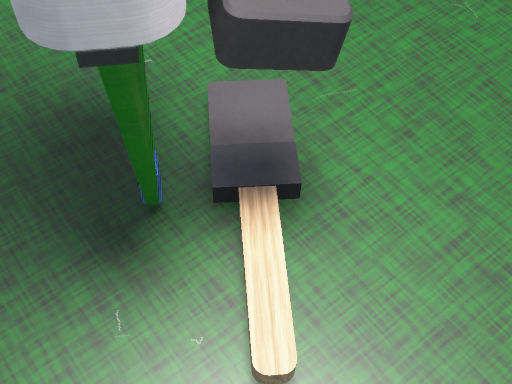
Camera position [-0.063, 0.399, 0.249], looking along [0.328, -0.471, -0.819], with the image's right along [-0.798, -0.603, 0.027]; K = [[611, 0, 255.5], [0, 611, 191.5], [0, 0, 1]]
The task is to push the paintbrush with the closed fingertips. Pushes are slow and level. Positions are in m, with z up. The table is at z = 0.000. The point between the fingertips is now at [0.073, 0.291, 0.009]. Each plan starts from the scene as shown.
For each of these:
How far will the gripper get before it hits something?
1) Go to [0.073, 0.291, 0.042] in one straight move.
All the way
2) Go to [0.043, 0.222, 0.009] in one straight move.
About 0.027 m
